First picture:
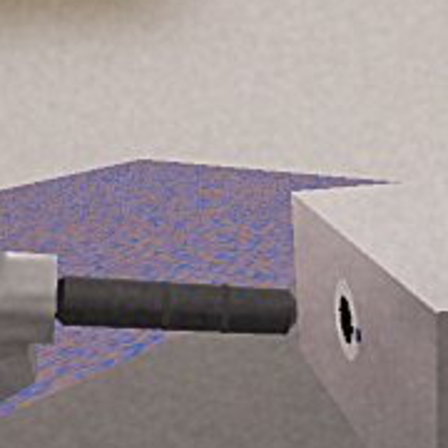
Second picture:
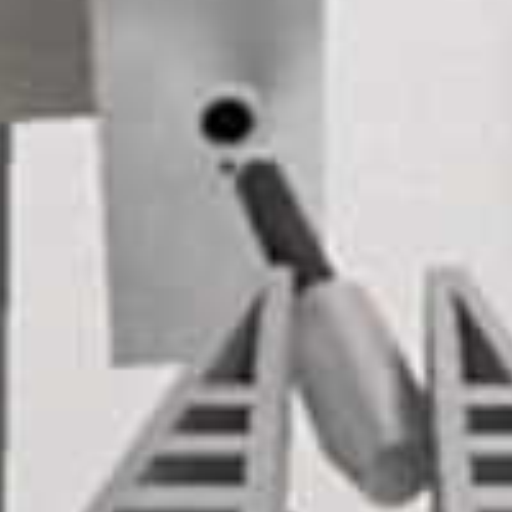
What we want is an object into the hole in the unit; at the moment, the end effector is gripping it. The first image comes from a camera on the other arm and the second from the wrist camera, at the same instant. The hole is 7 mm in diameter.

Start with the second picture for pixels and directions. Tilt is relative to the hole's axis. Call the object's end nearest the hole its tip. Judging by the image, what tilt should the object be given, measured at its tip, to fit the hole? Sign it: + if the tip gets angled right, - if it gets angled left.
10°
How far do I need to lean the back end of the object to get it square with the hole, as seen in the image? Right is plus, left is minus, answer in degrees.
-10°
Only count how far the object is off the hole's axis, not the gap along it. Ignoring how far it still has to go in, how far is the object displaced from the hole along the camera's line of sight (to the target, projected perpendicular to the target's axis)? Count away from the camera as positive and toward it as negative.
+3.3 mm
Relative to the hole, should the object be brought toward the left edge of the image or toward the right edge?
It should be brought toward the left edge.
